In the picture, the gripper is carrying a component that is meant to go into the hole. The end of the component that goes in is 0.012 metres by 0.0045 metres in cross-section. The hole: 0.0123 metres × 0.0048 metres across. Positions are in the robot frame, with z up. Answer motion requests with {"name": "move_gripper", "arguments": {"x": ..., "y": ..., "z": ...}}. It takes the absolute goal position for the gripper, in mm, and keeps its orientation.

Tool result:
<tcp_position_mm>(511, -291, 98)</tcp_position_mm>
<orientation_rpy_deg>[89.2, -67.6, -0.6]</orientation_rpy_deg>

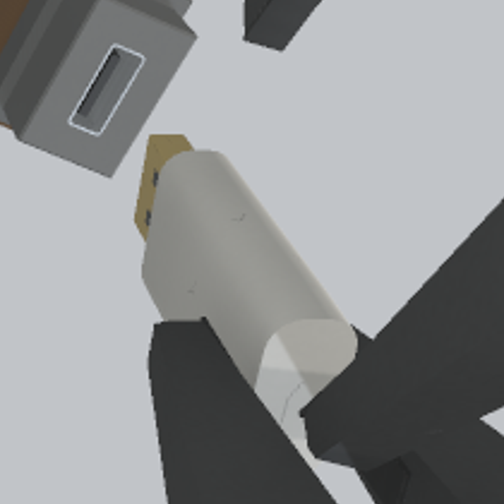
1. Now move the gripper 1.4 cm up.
{"name": "move_gripper", "arguments": {"x": 511, "y": -291, "z": 112}}
